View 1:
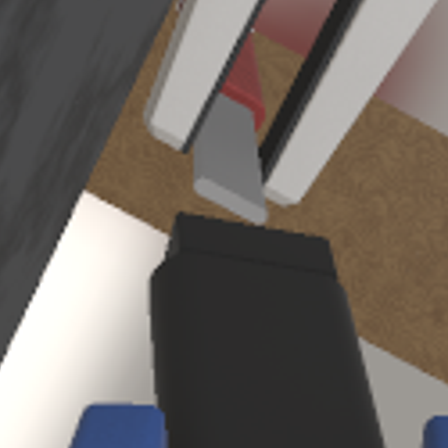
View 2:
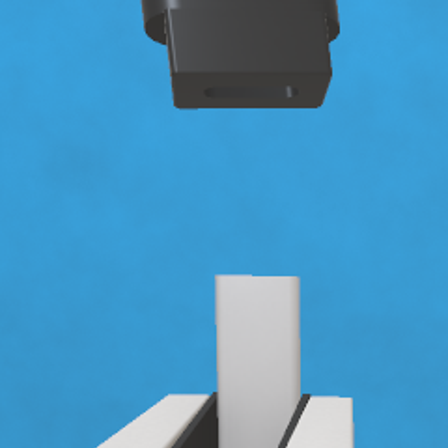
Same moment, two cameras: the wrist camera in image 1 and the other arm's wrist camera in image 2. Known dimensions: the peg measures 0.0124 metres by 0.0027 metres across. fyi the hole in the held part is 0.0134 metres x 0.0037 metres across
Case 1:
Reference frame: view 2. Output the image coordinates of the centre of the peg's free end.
[257, 276]
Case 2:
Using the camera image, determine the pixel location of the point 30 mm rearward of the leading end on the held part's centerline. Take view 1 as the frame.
[266, 400]
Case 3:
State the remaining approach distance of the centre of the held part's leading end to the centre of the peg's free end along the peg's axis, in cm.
2.53 cm
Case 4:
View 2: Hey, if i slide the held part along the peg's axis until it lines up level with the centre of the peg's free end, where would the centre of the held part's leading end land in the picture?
[254, 275]
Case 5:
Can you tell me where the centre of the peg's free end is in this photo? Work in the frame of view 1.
[231, 201]
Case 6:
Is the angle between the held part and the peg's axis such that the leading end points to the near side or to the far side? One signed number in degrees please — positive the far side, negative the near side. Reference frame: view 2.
-9
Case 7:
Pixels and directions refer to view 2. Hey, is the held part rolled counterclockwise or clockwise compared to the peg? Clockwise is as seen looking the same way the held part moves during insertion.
Counterclockwise
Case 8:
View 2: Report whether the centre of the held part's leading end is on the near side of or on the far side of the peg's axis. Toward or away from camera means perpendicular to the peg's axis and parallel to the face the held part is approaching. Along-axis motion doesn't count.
Near side
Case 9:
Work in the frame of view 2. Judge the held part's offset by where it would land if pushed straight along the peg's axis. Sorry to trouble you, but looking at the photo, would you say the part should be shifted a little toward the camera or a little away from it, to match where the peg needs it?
away
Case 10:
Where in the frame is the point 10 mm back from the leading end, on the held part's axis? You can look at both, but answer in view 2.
[243, 21]
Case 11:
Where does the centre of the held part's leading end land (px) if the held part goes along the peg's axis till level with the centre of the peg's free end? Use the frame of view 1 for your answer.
[237, 192]
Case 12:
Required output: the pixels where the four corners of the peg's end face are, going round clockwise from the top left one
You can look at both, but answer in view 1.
[200, 175], [269, 212], [261, 226], [191, 190]
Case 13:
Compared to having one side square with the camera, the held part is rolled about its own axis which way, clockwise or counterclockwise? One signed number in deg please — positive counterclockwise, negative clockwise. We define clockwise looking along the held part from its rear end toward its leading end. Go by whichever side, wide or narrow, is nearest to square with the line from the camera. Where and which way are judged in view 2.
6
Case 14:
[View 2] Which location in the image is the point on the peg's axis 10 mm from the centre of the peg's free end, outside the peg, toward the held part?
[256, 206]
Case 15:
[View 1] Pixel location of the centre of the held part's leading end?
[243, 260]
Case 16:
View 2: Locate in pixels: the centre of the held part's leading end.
[252, 92]
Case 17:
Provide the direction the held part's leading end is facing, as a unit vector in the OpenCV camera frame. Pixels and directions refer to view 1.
[-0.11, -0.68, 0.72]
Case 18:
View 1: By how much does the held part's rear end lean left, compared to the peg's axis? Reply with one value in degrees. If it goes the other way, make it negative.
-2
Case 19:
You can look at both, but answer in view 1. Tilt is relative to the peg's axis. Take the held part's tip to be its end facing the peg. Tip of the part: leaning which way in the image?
Left
